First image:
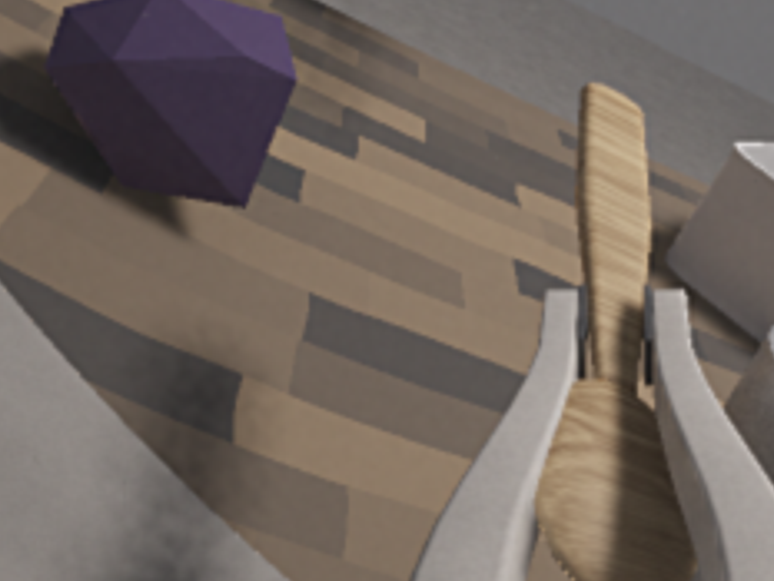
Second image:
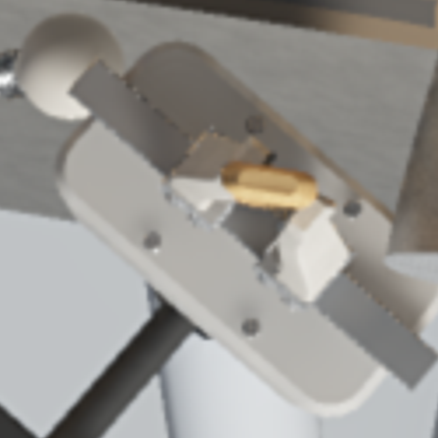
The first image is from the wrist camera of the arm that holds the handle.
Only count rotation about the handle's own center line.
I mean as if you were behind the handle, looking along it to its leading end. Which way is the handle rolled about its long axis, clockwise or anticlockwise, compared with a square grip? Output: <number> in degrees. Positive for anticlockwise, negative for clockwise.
-32
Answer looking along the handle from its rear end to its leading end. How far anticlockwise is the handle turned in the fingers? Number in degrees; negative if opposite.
-32
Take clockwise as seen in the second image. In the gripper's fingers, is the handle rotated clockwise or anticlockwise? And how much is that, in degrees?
anticlockwise, 32°
